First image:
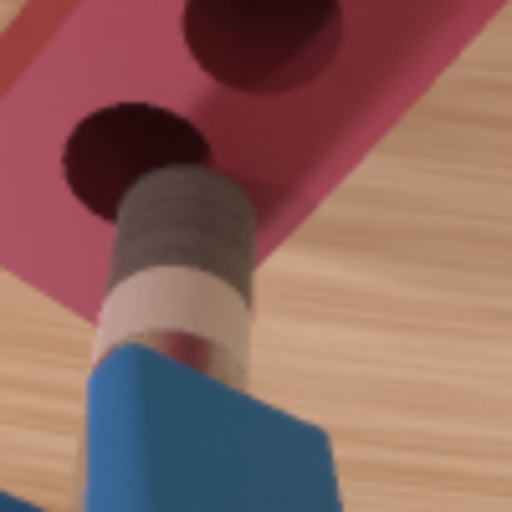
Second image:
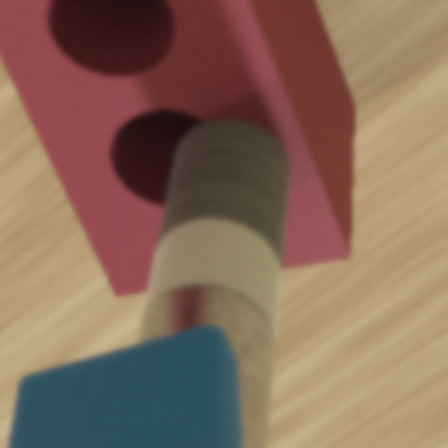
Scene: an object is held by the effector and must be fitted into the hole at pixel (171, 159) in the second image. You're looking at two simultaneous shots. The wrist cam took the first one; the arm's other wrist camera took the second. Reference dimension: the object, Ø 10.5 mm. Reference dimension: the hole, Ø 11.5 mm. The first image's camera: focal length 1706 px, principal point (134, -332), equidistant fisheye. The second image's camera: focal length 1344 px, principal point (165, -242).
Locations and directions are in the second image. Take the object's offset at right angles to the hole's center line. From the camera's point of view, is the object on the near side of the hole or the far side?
The near side.
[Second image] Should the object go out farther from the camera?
Yes
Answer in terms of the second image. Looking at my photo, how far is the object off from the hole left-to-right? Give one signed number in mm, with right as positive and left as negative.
+5.6 mm
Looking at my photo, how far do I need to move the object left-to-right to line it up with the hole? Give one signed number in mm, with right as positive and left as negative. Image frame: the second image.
-5.6 mm
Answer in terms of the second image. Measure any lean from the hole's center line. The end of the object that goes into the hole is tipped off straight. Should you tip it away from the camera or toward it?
toward
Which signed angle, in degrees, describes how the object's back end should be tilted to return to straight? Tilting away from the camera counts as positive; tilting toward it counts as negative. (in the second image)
+3°
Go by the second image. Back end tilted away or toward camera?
toward
